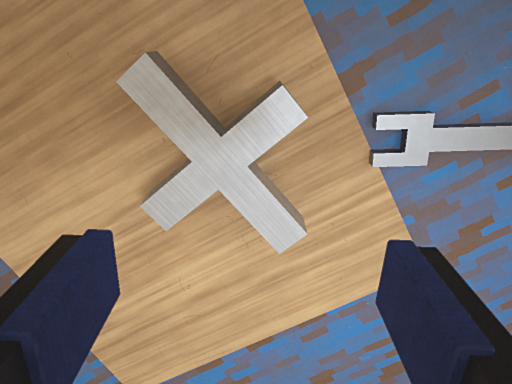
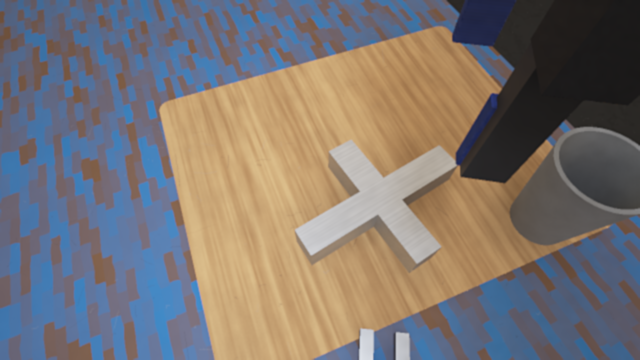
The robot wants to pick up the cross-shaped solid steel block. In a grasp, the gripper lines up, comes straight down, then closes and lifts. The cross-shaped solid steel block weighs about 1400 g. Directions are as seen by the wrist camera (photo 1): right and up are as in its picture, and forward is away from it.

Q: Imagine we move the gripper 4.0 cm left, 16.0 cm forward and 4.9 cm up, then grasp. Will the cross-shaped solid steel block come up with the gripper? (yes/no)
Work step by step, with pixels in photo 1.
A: Open fingertips: (147, 147) and (244, 151)
Their height above the table: 0.9 cm
Way in: a finger hits the cross-shaped solid steel block at (244, 172).
Answer: no

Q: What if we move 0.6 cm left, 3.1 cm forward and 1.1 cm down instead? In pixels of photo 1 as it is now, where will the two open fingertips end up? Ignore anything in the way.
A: (133, 277) and (330, 284)

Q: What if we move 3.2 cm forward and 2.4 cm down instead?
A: (152, 315) and (349, 321)

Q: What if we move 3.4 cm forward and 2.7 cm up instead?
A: (154, 167) and (347, 174)

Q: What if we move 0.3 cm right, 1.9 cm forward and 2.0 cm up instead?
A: (150, 184) and (368, 192)
